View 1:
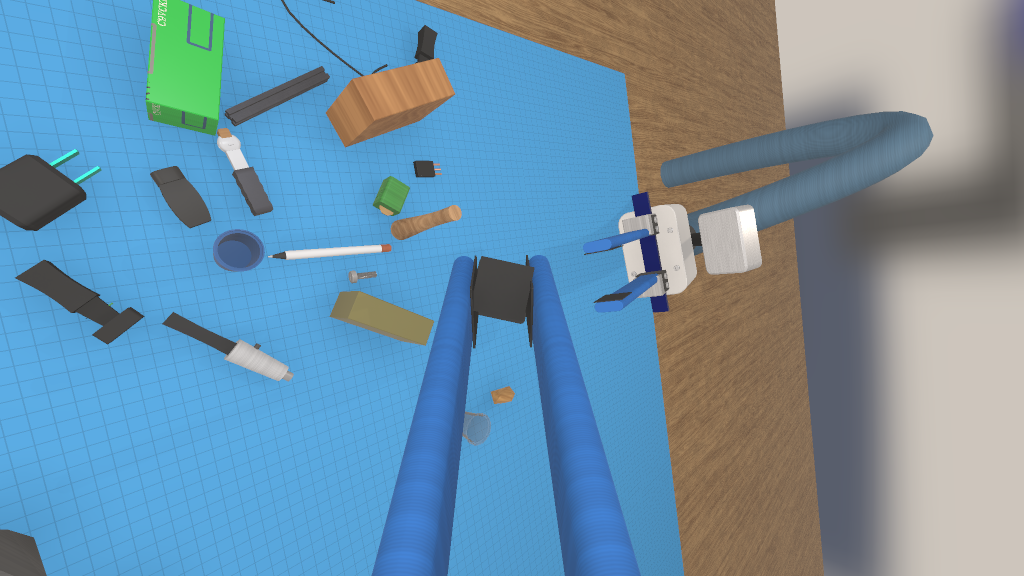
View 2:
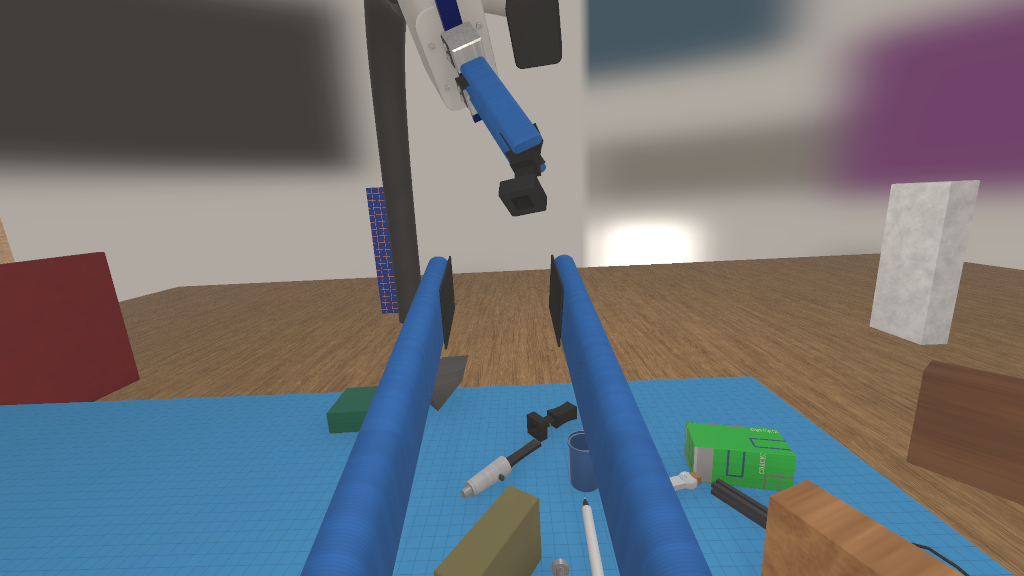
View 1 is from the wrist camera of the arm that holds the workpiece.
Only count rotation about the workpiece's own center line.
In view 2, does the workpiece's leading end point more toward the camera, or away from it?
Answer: Toward

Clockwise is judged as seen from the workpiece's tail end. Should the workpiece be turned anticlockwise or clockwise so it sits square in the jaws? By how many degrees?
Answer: Anticlockwise, 13°
